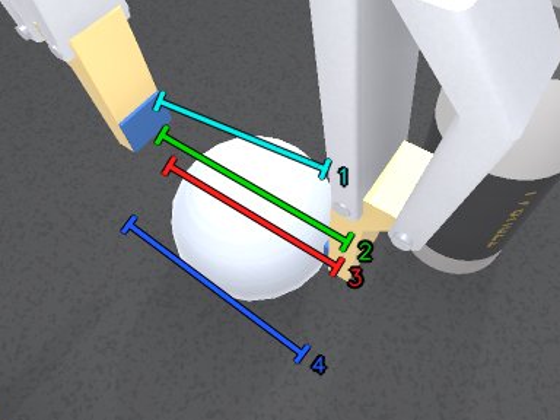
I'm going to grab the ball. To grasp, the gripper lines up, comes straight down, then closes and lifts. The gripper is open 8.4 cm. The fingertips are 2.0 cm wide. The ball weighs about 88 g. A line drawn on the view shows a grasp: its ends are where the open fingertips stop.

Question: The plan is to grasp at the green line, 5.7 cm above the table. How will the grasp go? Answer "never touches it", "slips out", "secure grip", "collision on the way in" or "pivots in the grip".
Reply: slips out
